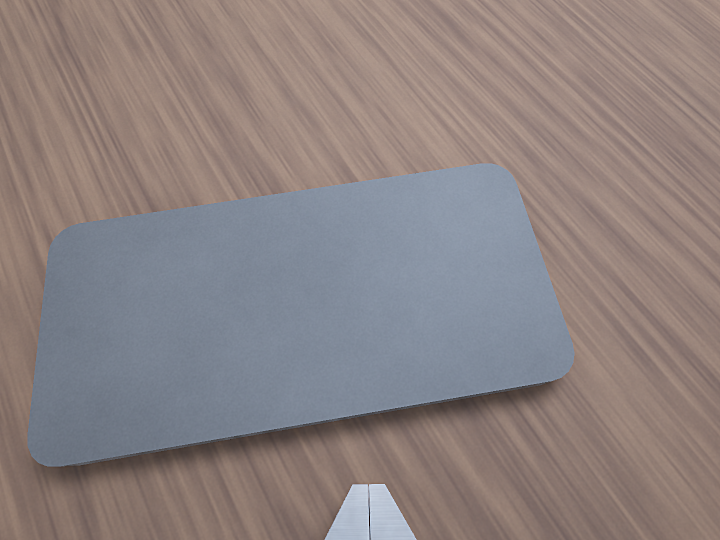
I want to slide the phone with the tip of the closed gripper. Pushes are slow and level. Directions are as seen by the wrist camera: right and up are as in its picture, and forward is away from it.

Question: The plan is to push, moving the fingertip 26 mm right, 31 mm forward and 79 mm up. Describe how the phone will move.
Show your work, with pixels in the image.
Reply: The push goes from (368, 496) to (440, 224).
In the image, it goes mostly up.
The center of mass is at (299, 300).
The push's line passes right of the center of mass.
Pushing up, right of the center of mass, turns it counterclockwise.
Answer: It slides, and turns counterclockwise by about 35° (seen from above).
